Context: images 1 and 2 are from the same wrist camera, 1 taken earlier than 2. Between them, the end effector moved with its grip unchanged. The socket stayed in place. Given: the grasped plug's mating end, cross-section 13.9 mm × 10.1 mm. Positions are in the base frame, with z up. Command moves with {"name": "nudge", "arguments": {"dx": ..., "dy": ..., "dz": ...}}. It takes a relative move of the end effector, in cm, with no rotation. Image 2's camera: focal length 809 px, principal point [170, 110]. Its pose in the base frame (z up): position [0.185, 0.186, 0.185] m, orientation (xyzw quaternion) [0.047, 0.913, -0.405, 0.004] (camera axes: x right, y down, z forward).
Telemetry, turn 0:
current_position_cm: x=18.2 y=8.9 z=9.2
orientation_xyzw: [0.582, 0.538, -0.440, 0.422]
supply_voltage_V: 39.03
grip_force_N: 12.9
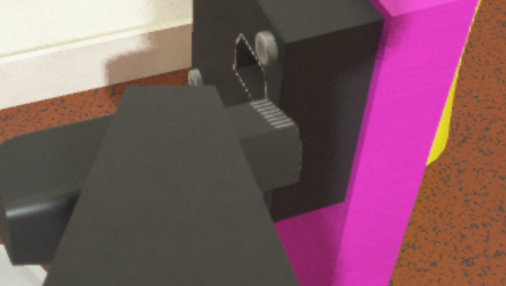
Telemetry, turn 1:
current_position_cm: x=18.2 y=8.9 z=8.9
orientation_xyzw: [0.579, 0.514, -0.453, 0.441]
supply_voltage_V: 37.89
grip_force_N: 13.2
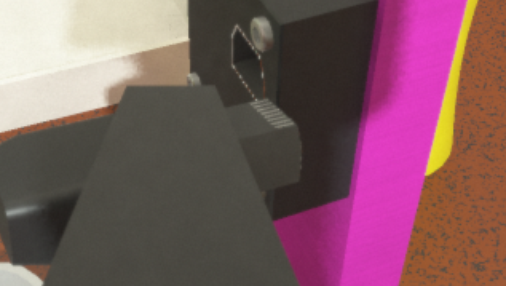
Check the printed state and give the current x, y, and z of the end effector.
x=18.2 y=8.9 z=8.9
